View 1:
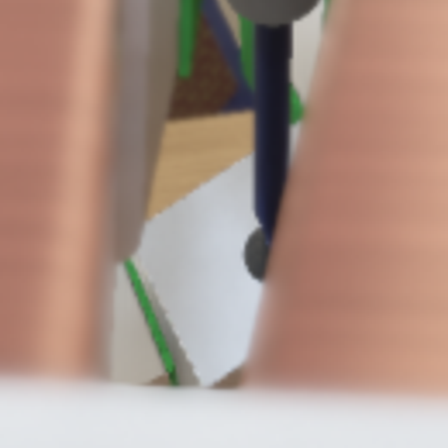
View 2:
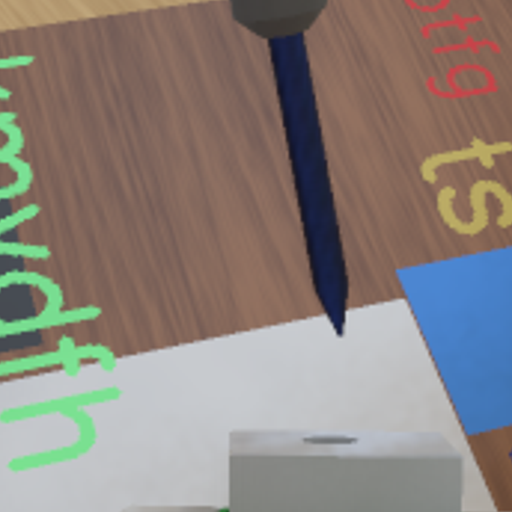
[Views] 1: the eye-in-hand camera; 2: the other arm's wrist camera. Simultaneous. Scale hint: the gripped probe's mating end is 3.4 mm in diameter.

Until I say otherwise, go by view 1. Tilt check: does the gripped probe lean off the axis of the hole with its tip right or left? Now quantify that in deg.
Left, 1 degree
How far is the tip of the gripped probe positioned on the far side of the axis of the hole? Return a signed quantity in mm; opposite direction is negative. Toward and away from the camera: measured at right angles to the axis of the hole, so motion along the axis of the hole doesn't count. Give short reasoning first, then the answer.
View 1: tip at (271, 246), hole at (270, 254)
View 2: tip at (340, 335), hole at (330, 440)
Let g be the gap along the axis, d the offset away from view 1's camera, and s the offset to the right in view 1
s ≈ 0.1 mm
In view 1 it looks 0.6 mm out along the axis: 0.28 g + 0.96 d = 0.6
In view 2 it looks 9.9 mm out along the axis: 0.99 g - 0.12 d + 0.06 s = 9.9
Solving: g = 9.7 mm, d = -2.2 mm
Answer: -2.2
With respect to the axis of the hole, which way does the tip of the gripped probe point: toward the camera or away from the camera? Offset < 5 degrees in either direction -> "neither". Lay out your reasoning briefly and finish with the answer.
If it were straight, the gripped probe would be seen about 16° from end-on
It's seen about 37° from end-on
Its rear end leans 37 - 16 = 21° away from the camera, so its tip points toward the camera
Answer: Toward
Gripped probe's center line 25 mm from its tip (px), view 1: (272, 45)
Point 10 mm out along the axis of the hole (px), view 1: (269, 219)
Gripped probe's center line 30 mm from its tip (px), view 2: (284, 31)
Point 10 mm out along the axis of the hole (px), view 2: (331, 333)
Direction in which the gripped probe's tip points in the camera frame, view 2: [0.17, 0.95, 0.27]
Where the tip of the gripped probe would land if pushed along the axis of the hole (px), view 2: (339, 437)
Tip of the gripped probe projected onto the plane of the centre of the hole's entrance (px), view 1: (272, 279)
